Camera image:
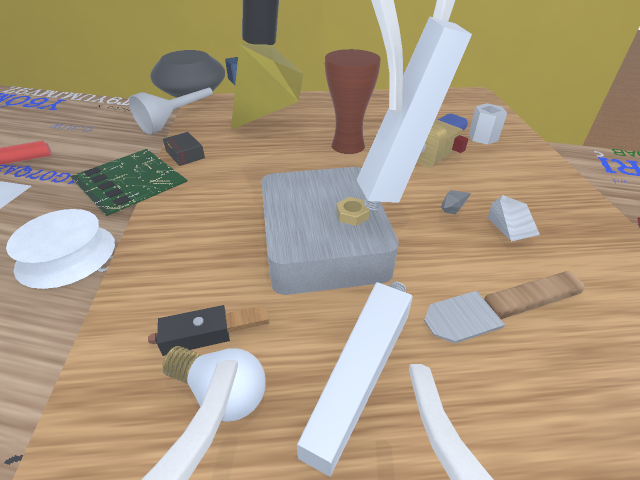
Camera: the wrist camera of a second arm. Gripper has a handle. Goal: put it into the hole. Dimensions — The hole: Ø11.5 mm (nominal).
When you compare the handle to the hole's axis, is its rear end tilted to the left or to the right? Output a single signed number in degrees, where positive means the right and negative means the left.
15
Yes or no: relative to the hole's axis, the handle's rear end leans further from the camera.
Yes
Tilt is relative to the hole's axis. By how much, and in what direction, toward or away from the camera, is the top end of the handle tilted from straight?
2° away from the camera
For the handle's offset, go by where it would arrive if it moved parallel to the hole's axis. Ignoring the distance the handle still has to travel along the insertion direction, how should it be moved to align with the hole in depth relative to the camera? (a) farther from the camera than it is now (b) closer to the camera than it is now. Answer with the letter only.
a
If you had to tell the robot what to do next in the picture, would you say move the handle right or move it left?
I'd say move it left.
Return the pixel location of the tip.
(371, 205)
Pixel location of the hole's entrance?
(352, 206)
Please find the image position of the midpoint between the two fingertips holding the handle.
(412, 108)
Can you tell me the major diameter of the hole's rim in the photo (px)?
19 px
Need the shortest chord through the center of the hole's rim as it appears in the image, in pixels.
11 px
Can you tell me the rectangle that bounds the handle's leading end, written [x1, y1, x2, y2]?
[363, 200, 378, 210]
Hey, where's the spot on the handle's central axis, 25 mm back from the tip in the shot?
(386, 170)
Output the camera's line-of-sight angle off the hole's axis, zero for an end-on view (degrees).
53 deg
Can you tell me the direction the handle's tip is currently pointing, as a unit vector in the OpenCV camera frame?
[-0.27, 0.73, 0.63]
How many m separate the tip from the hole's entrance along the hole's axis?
0.0052 m
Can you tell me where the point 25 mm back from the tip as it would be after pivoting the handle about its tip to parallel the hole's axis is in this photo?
(375, 169)
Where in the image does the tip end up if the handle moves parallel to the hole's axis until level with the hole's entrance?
(370, 212)
